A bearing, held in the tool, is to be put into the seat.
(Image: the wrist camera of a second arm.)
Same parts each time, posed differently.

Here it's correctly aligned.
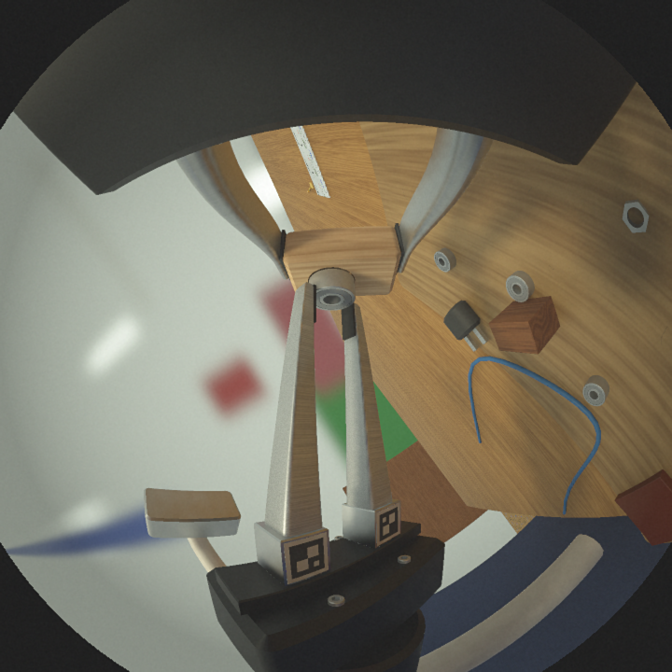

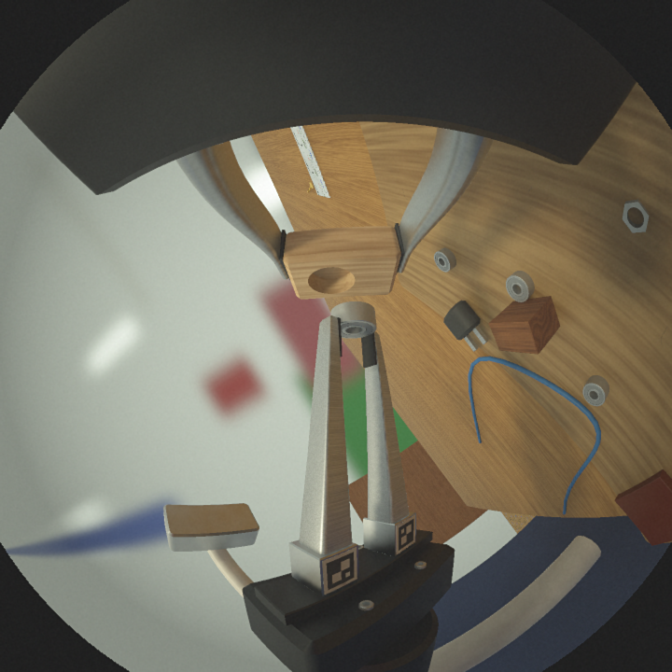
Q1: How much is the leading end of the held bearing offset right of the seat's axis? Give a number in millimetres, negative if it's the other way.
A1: 8.7

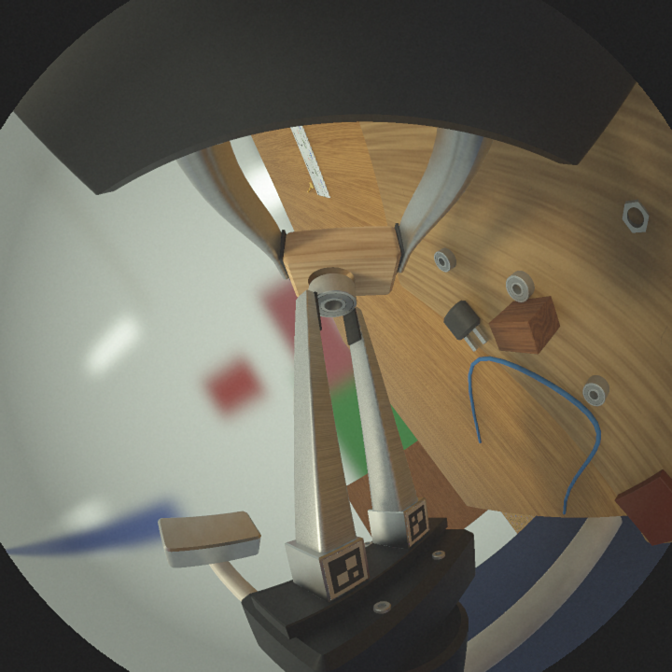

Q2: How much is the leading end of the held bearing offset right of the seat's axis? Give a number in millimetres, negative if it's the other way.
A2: 0.0

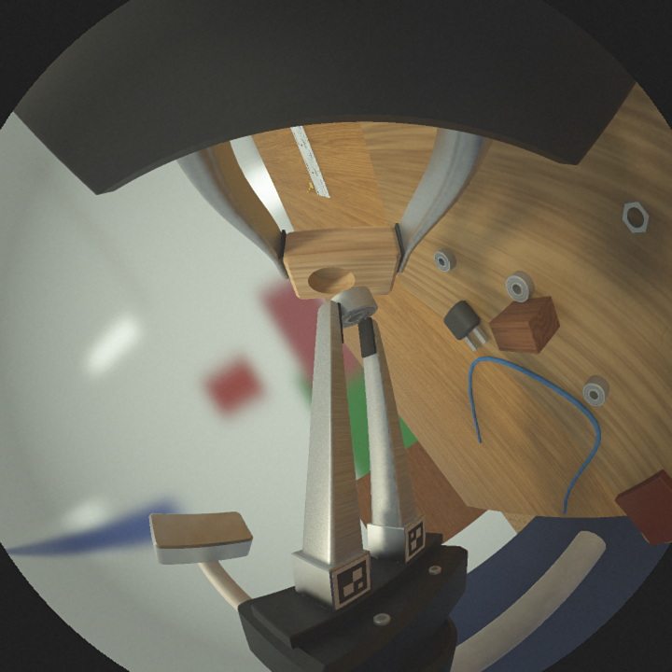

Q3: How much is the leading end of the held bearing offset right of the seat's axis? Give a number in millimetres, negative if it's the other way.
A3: 6.7
